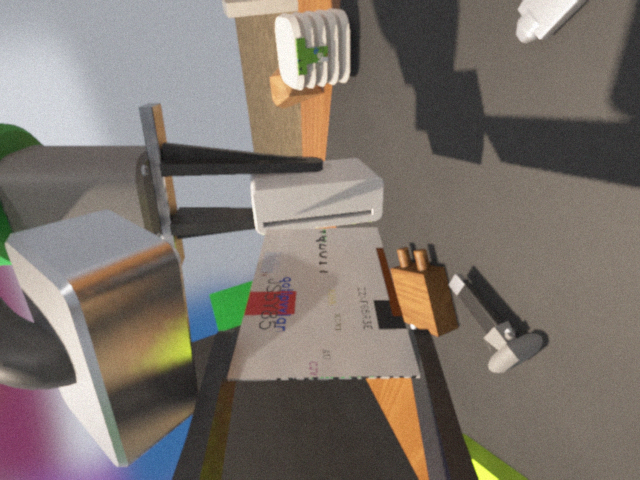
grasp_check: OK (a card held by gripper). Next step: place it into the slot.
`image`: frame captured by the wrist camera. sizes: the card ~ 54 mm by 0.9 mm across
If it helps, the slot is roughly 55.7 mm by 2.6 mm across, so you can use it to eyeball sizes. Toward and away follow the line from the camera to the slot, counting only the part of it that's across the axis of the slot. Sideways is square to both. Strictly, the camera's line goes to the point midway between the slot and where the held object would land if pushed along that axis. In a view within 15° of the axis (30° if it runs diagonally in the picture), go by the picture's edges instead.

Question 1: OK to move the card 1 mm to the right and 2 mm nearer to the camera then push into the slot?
Not yet. Swing the card's rear end 12° to the right, pivoting on its tip. Then make that move, and slide it straight in.
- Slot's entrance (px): [319, 218]
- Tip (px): [321, 229]
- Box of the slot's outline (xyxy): [263, 209, 372, 227]
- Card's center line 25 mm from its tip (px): [322, 257]
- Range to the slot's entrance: 17.8 cm
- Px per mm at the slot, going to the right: 2.0
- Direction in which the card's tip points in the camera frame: [0.00, -0.51, 0.86]
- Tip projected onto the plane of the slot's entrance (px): [318, 222]
